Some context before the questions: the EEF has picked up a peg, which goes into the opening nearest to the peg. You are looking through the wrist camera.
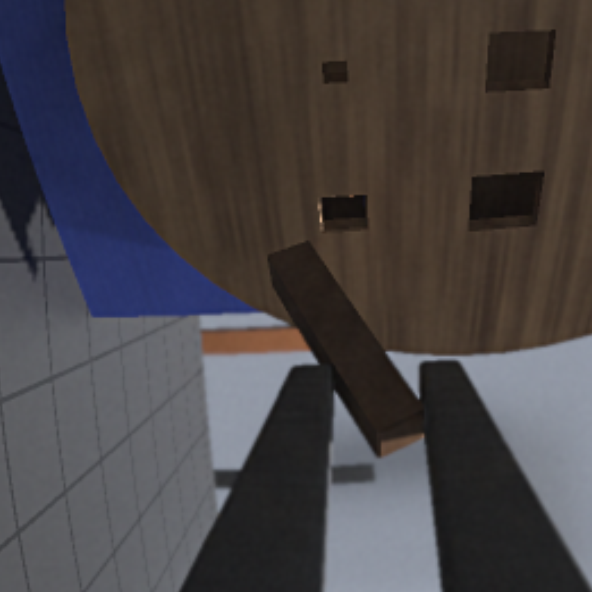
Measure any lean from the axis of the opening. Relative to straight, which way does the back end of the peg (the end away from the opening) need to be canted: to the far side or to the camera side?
Far side
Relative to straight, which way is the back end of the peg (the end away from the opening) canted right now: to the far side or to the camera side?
Camera side
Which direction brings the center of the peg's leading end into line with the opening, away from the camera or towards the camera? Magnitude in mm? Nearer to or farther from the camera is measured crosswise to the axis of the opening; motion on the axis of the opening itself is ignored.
towards, 0.5 mm
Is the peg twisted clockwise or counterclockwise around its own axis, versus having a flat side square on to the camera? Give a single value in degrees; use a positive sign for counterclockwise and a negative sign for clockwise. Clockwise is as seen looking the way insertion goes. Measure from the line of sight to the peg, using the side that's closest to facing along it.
-17
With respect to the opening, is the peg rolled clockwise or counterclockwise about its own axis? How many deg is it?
0°
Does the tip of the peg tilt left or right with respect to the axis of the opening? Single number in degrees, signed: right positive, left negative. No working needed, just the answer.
-23
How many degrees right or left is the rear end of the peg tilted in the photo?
23° right.
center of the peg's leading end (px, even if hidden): [289, 261]
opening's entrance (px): [343, 214]
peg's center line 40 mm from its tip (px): [398, 430]
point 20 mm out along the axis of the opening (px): [349, 291]
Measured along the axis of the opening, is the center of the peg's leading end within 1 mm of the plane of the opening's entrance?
no
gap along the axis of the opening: 11.9 mm
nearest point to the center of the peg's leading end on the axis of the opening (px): [346, 258]
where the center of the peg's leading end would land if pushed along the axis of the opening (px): [289, 217]
